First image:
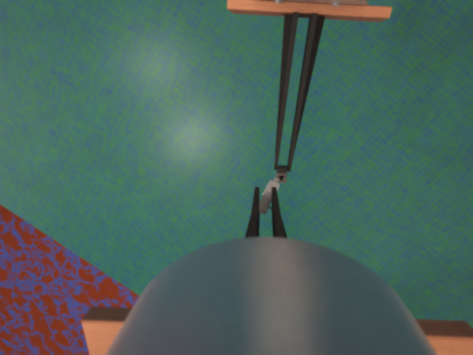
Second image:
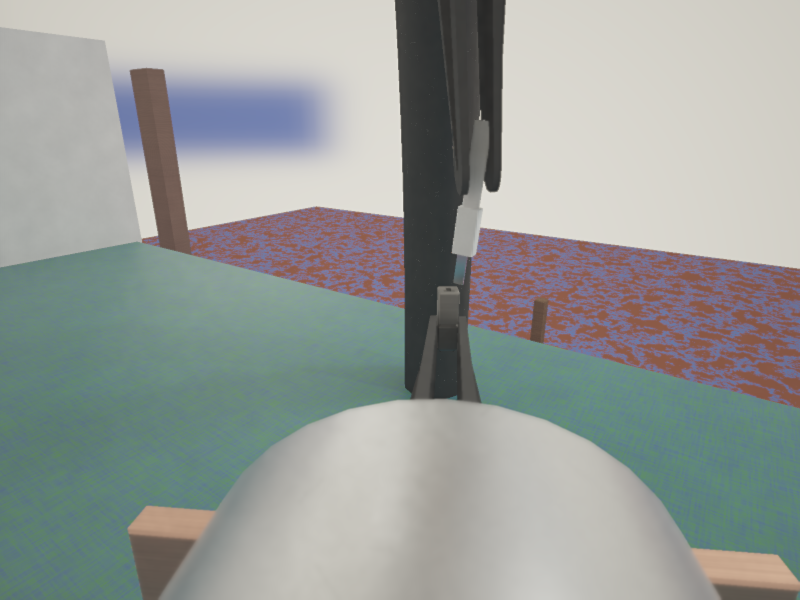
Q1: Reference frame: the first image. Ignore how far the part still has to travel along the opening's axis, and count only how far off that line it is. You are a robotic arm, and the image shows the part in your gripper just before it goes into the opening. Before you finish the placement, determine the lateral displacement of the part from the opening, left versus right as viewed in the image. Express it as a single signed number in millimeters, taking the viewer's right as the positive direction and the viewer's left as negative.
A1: -3.8 mm
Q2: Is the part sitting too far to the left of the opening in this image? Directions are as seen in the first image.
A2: Yes
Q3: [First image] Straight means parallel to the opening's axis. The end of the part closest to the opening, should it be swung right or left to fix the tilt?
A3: It should be swung left.
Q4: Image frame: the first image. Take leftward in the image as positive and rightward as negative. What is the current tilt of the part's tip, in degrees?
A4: -5°
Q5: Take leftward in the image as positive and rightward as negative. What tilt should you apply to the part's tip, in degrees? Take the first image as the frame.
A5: 5°
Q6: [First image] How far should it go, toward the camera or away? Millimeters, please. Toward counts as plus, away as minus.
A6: +1.7 mm
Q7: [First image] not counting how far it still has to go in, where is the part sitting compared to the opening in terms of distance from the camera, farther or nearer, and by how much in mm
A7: farther, 1.7 mm
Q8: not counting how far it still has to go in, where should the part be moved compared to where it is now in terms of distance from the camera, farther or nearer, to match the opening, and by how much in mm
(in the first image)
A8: nearer, 1.7 mm
